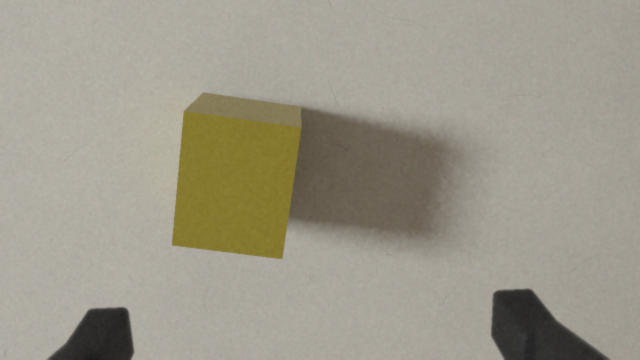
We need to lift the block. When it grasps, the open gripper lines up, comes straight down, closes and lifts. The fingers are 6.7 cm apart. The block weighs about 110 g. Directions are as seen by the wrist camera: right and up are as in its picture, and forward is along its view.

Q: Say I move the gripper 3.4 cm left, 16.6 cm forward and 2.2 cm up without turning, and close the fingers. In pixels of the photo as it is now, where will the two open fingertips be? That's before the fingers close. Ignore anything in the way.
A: [169, 193] and [316, 187]

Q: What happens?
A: It's held firmly, and lifts cleanly.

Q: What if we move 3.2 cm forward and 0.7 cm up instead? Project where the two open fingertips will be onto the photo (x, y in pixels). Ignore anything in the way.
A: [173, 268] and [454, 255]

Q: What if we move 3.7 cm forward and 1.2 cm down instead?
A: [178, 341] and [449, 328]

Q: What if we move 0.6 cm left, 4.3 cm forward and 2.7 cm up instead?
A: [158, 182] and [419, 171]
